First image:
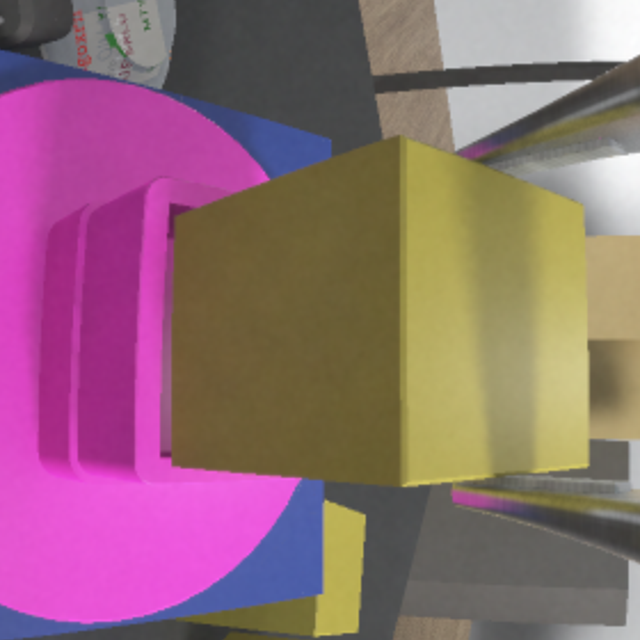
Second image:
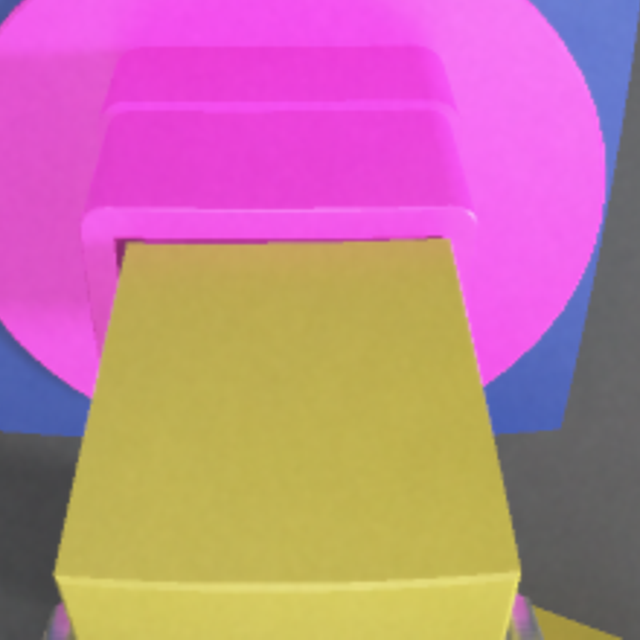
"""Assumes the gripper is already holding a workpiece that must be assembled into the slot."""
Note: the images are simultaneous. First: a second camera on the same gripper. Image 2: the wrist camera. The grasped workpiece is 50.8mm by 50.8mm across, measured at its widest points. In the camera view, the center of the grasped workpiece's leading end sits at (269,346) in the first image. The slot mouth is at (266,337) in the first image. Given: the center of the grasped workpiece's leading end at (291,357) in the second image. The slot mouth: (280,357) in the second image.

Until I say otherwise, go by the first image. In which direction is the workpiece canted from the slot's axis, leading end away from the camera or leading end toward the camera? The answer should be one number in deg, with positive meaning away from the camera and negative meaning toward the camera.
-1
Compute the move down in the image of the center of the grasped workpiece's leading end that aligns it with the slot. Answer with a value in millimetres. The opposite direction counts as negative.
-2.1
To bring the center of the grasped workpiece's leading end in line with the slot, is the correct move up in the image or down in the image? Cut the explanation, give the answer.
Up
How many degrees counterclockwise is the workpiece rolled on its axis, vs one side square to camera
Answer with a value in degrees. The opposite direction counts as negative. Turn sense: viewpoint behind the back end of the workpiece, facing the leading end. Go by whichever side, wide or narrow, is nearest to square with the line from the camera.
-8
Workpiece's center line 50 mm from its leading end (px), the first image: (441,327)
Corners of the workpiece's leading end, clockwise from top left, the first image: (176,220), (352,251), (352,454), (172,463)
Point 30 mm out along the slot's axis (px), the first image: (357,326)
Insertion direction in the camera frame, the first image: [-0.74, 0.00, 0.67]
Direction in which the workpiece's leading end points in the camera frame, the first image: [-0.75, 0.01, 0.66]
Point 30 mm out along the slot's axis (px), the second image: (279,491)
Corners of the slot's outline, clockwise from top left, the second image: (113,237), (443,235), (420,450), (142,451)
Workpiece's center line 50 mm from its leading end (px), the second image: (291,599)
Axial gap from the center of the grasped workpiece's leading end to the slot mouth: 0.7 mm
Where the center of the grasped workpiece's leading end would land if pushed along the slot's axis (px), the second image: (291,354)
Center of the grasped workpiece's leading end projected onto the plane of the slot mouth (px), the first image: (268,346)
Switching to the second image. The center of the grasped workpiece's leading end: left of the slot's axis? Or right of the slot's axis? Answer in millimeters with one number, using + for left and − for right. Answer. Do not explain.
-2.0
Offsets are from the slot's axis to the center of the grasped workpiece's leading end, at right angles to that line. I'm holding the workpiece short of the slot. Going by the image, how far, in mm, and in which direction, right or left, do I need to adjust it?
2.0 mm, left
